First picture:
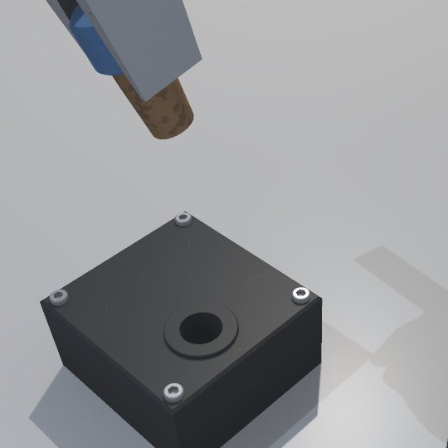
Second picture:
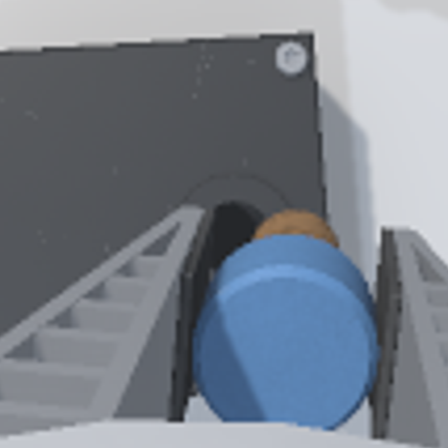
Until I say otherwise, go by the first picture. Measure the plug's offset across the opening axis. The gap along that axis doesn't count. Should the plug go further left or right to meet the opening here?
left

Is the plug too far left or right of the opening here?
right

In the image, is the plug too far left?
No

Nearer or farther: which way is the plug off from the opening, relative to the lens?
Nearer

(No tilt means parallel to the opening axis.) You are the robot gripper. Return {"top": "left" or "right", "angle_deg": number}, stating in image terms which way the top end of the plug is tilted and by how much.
{"top": "left", "angle_deg": 18.1}

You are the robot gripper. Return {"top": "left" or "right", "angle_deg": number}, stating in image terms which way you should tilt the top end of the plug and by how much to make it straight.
{"top": "right", "angle_deg": 18.1}
